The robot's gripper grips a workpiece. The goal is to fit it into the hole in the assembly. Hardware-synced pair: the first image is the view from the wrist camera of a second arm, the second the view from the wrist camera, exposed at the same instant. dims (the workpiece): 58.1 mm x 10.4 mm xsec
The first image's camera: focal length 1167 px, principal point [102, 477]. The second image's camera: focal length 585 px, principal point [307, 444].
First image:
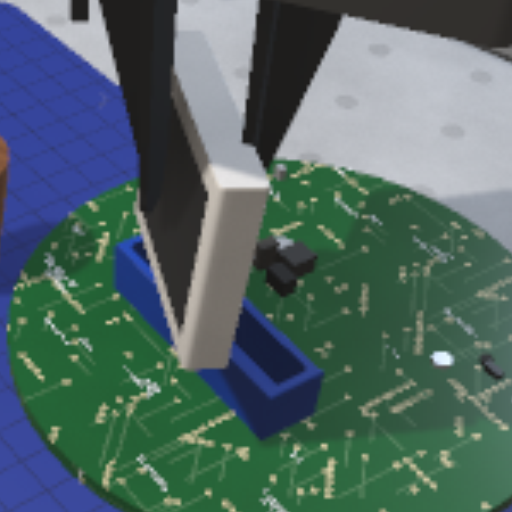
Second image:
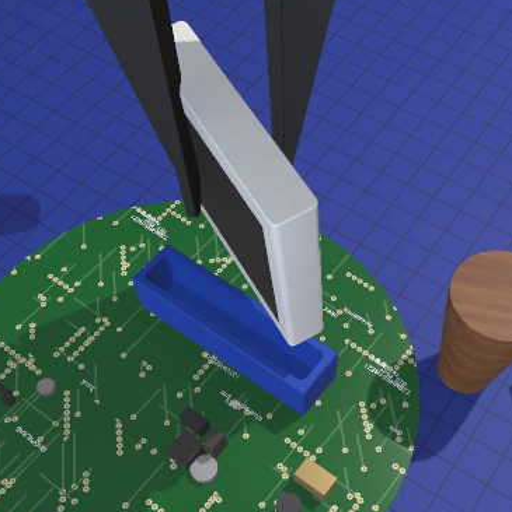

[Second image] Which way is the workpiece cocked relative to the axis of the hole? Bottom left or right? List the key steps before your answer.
Bottom at [255, 259]
30 mm back along its center line: [238, 177]
If it were straight, that would be at [245, 171]
The difference has a component of 8.6 px left
At about 4.41 px/mm, that's 8.6 / 4.41 = 2.0 mm
Its upper end leans asin(2.0 / 30) = 4° that way, so its bottom points right
Final answer: right

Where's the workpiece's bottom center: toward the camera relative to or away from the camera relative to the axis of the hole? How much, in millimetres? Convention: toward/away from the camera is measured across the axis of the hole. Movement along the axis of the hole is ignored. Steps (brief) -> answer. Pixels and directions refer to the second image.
The second image: bottom at [255, 259], hole at [232, 314]
The first image: bottom at [177, 283], hole at [214, 304]
Let g be the gap along the axis, d the offset away from the second image's camera, and s the offset to the right in the second image
s ≈ 8.7 mm
In the second image it looks 13.5 mm out along the axis: 0.57 g + 0.82 d - 0.04 s = 13.5
In the first image it looks 3.9 mm out along the axis: 0.74 g - 0.67 d + 0.04 s = 3.9
Solving: g = 12.3 mm, d = 8.3 mm
Final answer: away, 8.3 mm

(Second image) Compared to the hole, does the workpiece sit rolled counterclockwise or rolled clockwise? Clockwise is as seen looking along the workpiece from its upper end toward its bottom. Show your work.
Across its bottom, its midline runs from [238, 267] to [271, 250]
Matched to the hole, that would run from [243, 272] to [266, 246]
So it's rolled about 23° clockwise
Final answer: clockwise

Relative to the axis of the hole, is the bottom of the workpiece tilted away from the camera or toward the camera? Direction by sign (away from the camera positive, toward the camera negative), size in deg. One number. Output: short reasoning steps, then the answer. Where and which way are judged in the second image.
Bottom at [255, 259]
30 mm back along its center line: [238, 177]
If it were straight, that would be at [245, 171]
The difference has a component of 4.7 px toward the camera
At about 3.33 px/mm, that's 4.7 / 3.33 = 1.4 mm
Its upper end leans asin(1.4 / 30) = 3° that way, so its bottom points away from the camera
Final answer: 3

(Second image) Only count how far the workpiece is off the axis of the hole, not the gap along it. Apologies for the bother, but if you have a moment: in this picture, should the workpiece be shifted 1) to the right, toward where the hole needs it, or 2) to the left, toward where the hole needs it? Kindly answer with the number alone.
2

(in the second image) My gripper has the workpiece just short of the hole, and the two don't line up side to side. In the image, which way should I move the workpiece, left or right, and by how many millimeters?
Left, 8.7 mm

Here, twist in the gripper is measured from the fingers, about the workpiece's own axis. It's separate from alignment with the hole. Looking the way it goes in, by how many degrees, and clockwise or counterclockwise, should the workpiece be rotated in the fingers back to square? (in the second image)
It should be rotated 30° clockwise back to square.

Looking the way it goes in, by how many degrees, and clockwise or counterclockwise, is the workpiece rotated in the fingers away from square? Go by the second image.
It's rotated 30° counterclockwise away from square.
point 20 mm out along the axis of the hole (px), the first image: [223, 240]
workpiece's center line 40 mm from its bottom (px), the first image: [205, 132]
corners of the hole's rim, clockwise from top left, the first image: [128, 245], [165, 231], [309, 369], [271, 388]
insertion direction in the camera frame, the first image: [-0.02, 0.63, 0.77]
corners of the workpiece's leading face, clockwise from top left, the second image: [191, 195], [223, 179], [325, 329], [291, 348]
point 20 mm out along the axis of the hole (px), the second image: [223, 269]
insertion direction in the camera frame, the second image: [-0.01, 0.37, 0.93]
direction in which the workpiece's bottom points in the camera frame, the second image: [0.05, 0.32, 0.95]
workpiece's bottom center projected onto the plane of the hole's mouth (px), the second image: [258, 287]
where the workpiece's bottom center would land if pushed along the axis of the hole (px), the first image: [174, 322]

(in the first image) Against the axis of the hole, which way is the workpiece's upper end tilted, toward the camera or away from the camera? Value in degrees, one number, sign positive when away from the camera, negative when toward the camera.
2

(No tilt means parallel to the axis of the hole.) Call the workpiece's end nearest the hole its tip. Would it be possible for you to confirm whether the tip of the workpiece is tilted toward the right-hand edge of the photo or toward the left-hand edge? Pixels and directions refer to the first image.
It is tilted toward the left-hand edge.

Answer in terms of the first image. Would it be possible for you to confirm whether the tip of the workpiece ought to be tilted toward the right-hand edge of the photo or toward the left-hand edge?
It ought to be tilted toward the right-hand edge.
